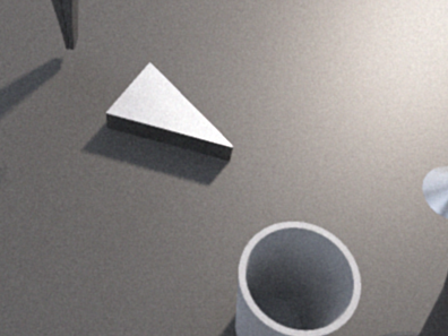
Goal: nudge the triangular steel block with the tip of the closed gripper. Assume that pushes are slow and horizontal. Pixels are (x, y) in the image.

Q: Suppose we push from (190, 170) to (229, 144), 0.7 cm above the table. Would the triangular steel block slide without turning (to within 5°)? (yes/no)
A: no
